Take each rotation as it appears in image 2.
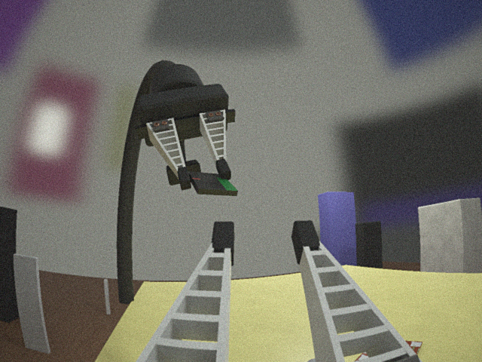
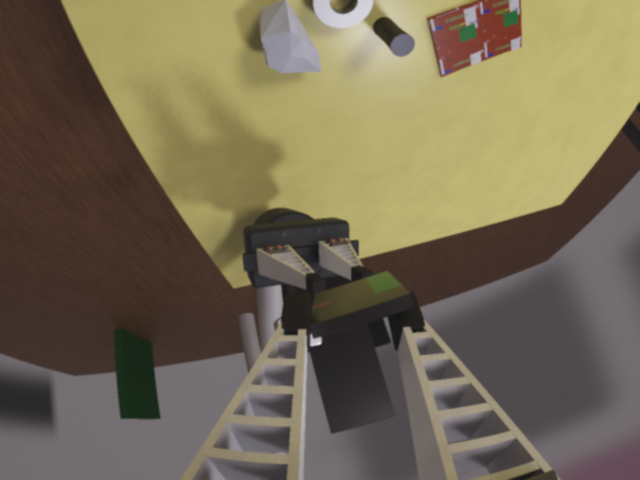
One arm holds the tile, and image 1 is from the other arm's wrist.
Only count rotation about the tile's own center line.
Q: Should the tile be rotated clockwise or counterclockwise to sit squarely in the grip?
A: Clockwise
